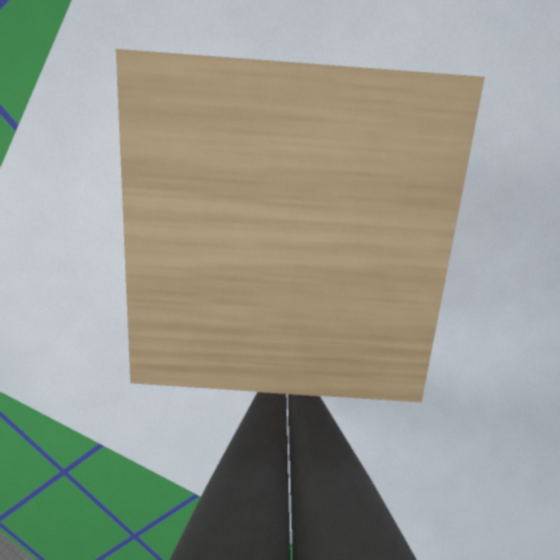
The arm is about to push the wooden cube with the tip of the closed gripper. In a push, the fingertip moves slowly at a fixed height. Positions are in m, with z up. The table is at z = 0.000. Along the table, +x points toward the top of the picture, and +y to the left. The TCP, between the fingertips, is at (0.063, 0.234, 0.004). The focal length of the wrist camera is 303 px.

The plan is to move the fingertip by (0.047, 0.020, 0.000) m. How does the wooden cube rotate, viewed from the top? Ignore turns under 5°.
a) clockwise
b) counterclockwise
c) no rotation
a

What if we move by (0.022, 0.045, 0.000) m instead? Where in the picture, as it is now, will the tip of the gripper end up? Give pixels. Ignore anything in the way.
(137, 323)

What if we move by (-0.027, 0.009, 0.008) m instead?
(256, 482)

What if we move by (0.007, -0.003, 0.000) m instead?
(295, 368)
